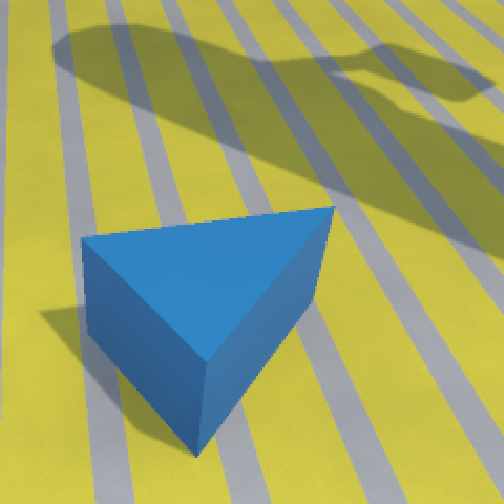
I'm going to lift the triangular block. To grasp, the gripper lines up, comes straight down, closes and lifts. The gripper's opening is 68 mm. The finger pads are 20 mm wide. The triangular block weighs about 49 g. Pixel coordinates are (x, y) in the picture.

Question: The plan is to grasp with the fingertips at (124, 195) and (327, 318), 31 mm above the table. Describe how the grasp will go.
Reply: It's held firmly, and lifts cleanly.
